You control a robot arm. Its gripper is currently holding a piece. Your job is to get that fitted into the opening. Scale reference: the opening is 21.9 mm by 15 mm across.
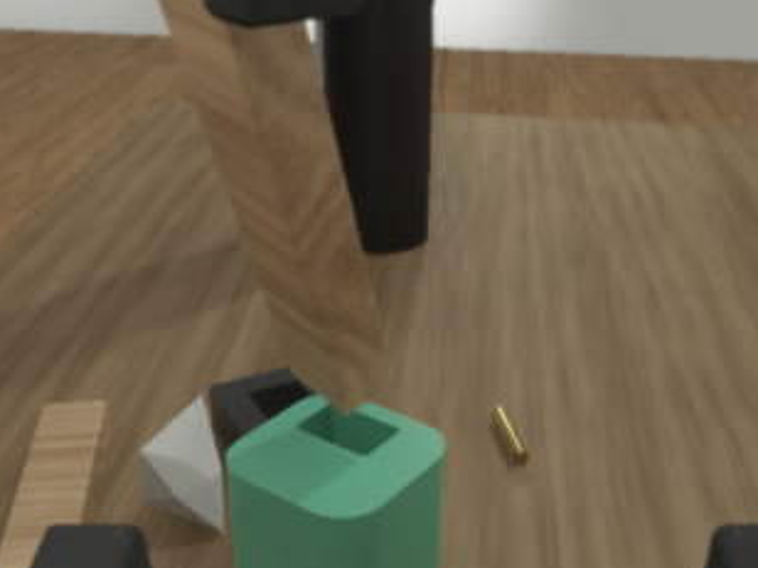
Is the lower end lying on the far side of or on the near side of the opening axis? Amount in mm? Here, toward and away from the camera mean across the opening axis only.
3.8 mm to the near side
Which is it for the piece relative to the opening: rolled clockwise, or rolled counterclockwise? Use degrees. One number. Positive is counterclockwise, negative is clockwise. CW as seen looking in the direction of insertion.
-13
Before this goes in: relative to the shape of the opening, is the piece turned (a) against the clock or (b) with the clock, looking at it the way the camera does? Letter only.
b
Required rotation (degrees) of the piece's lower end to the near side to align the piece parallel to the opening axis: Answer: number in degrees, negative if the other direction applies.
18
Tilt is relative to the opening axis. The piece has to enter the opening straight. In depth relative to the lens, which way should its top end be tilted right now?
Away from the lens
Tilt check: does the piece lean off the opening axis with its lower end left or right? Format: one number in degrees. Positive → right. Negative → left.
11
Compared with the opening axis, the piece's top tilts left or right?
left
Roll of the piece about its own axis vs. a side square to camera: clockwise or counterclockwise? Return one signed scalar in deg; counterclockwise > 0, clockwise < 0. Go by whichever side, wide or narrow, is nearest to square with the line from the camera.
27
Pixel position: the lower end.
(341, 374)
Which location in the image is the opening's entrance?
(348, 428)
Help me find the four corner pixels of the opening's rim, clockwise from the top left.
(293, 427), (332, 401), (402, 429), (364, 457)
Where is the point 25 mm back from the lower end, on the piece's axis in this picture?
(318, 297)
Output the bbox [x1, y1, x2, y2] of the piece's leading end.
[288, 335, 396, 417]
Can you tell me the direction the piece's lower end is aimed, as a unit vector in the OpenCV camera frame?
[0.13, 0.65, 0.75]
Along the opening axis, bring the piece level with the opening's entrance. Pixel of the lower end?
(342, 437)
